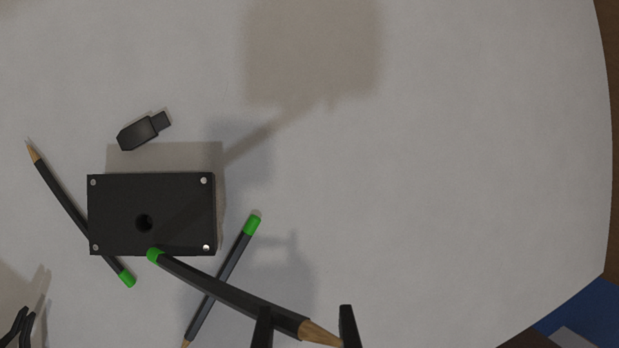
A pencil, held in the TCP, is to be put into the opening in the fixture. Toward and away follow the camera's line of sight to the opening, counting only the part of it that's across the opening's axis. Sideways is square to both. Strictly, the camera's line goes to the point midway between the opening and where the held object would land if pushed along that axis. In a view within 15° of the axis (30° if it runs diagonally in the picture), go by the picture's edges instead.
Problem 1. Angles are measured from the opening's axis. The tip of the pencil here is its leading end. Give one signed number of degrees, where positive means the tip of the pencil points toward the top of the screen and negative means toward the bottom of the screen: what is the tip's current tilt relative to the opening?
20

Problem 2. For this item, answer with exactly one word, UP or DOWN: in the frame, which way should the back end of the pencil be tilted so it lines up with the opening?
UP

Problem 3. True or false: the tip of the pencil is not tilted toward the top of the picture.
False

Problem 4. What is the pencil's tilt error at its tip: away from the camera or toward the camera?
The tip is off by 33° away from the camera.

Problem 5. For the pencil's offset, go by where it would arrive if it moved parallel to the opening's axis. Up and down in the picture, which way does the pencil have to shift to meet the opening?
Up

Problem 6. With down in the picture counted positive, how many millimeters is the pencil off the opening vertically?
20.1 mm

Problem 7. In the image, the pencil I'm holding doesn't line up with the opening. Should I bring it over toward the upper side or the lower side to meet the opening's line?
upper
